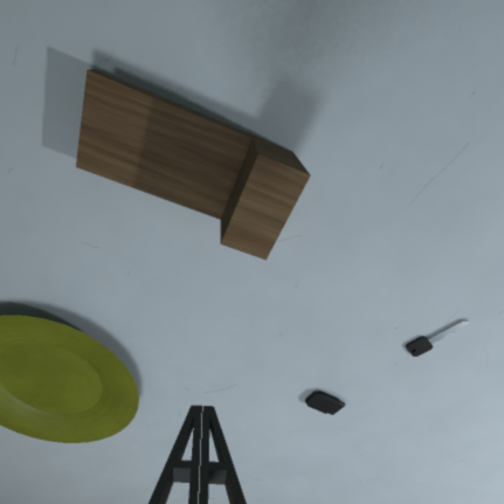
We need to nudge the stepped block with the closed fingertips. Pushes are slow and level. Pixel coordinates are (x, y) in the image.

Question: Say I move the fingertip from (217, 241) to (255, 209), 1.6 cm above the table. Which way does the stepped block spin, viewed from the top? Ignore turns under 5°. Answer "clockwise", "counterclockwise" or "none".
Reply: counterclockwise
